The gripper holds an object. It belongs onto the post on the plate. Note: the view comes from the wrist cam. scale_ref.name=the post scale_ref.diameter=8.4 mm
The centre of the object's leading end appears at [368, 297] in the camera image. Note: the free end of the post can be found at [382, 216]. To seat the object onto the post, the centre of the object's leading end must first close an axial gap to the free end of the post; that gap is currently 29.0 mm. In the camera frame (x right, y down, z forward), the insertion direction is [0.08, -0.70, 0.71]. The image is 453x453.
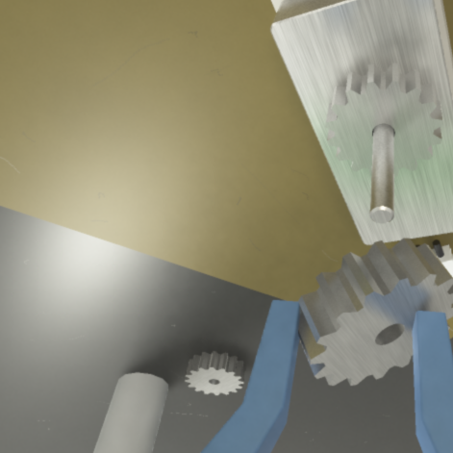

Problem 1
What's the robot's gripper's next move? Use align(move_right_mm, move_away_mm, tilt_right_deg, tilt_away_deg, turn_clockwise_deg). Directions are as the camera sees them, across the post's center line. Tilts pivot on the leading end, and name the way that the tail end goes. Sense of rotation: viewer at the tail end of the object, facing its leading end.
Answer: align(3.7, -5.5, -28, 1, 0)
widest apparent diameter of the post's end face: 20 px
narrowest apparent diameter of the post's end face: 14 px
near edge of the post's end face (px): [382, 209]
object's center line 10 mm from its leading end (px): [383, 322]
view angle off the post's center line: 46°
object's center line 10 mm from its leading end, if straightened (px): [367, 325]
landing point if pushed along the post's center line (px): [371, 227]
